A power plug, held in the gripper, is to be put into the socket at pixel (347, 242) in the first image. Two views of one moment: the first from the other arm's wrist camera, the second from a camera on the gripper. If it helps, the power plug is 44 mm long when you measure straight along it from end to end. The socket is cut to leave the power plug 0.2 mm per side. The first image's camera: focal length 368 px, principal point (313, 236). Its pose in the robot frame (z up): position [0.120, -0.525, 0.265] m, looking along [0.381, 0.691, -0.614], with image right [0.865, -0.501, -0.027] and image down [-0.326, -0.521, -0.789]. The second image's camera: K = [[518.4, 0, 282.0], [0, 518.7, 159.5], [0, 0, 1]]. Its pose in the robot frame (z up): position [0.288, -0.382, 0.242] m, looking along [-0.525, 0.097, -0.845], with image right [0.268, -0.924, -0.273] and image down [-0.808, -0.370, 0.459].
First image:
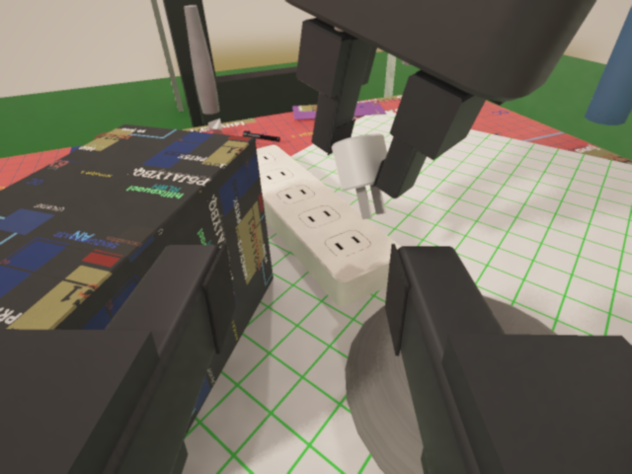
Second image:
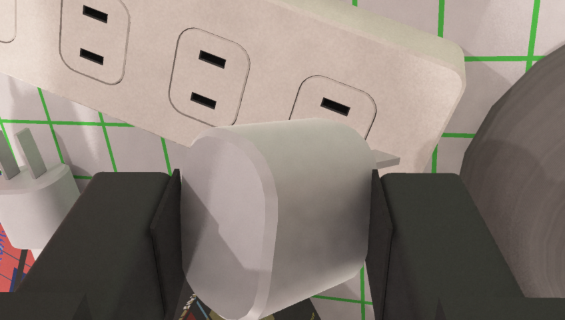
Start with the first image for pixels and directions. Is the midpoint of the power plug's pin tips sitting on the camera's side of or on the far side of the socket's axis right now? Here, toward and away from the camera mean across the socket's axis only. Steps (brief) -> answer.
The first image: tip at (374, 216), socket at (347, 242)
The second image: tip at (382, 185), socket at (327, 127)
Let g be the gap along the axis, d the offset away from the first image's camera, and s the offset to the right in the first image
s ≈ 14.9 mm
In the first image it looks 15.5 mm out along the axis: 0.78 g + 0.63 d - 0.03 s = 15.5
In the second image it looks 5.9 mm out along the axis: 0.45 g - 0.48 d - 0.75 s = 5.9
Solving: g = 28.0 mm, d = -9.3 mm
Answer: Camera's side

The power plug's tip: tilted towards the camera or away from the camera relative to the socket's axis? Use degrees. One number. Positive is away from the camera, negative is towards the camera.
-30

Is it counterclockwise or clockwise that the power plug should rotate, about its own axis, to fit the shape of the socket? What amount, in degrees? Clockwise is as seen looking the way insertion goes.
Clockwise, 17 degrees

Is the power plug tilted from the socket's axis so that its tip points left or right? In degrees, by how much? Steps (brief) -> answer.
Tip at (374, 216)
30 mm back along its center line: (362, 164)
If it were straight, that would be at (378, 168)
The difference has a component of 15.8 px left
At about 1.89 px/mm, that's 15.8 / 1.89 = 8.4 mm
Its back end leans asin(8.4 / 30) = 16° that way, so its tip points right
Answer: Right, 16 degrees

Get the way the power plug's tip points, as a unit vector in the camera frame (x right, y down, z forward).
[0.23, 0.97, 0.10]

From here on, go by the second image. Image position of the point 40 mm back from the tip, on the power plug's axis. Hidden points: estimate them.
(236, 223)

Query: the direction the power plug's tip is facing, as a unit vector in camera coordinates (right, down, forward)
[0.71, -0.12, 0.69]

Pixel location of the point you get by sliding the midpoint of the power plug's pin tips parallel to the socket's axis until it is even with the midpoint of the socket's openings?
(394, 131)

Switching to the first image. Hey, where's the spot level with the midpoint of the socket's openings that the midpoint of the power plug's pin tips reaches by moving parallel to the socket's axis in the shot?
(371, 254)

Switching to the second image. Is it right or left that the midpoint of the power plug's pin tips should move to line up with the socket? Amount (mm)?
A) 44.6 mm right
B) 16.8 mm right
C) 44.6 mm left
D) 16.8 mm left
D

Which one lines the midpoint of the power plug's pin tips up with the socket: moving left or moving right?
Left
